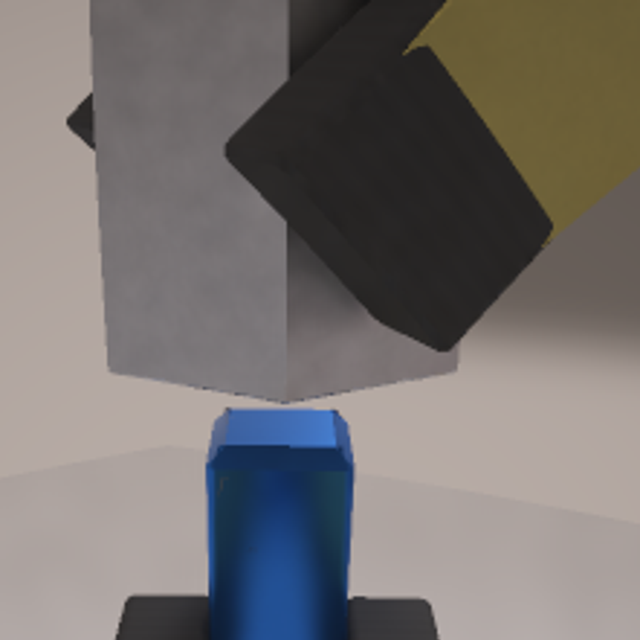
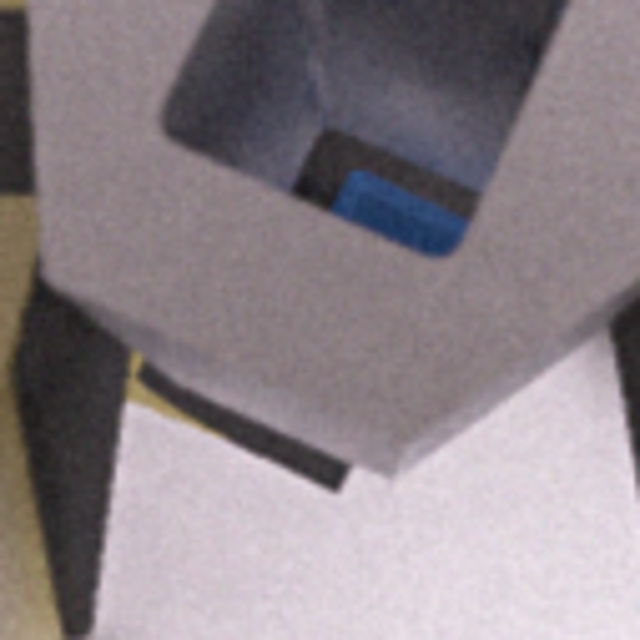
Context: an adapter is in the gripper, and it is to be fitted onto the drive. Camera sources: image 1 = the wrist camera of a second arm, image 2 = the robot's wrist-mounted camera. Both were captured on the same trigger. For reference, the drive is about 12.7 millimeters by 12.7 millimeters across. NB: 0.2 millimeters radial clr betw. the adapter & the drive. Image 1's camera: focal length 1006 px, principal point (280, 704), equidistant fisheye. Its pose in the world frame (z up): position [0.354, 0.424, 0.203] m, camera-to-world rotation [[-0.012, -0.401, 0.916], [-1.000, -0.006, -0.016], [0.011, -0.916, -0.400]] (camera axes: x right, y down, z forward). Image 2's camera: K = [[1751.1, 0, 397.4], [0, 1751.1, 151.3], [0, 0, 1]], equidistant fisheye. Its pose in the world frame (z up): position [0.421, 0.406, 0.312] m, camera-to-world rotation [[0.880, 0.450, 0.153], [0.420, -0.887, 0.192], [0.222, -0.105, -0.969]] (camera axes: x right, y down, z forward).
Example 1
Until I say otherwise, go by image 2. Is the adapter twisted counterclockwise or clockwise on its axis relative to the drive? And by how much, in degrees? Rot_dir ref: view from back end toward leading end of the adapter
1° counterclockwise

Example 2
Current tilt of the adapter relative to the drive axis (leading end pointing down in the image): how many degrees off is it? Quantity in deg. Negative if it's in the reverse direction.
1

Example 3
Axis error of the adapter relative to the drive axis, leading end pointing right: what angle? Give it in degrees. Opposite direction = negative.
1

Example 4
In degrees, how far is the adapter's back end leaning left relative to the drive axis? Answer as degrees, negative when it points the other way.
1

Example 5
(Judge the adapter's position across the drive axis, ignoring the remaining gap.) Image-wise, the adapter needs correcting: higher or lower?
Lower
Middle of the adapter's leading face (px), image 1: (281, 342)
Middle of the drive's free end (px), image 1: (280, 426)
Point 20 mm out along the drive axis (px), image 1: (284, 203)
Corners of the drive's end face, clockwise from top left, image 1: (225, 406), (337, 408), (342, 449), (218, 447)
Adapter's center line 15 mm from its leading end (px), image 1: (282, 166)
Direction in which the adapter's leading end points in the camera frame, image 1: [0.00, 0.80, 0.61]
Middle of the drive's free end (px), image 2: (395, 279)
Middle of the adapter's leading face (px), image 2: (370, 248)
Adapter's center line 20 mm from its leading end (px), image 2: (369, 190)
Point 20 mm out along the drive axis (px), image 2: (403, 236)
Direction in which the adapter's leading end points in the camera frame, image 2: [-0.01, 0.22, 0.98]
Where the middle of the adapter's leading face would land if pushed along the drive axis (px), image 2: (369, 265)
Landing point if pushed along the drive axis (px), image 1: (280, 434)

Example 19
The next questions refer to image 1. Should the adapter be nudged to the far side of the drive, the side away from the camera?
Yes
